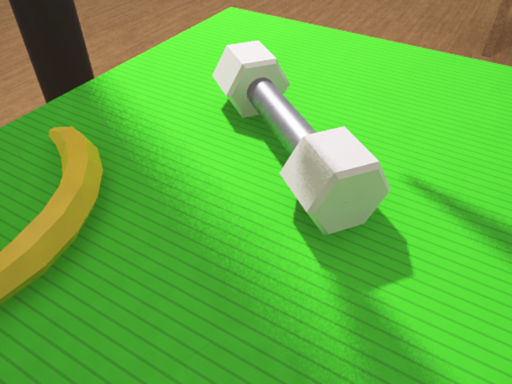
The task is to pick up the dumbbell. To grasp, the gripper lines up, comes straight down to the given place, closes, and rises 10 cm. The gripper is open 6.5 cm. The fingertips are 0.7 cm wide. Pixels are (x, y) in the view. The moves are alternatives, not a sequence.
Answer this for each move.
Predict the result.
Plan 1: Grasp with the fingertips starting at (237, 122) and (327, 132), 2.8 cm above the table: It slips out of the fingers as they lift.
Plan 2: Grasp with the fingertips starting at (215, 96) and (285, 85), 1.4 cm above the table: It swings in the fingers, since they grip too far from its center of mass.
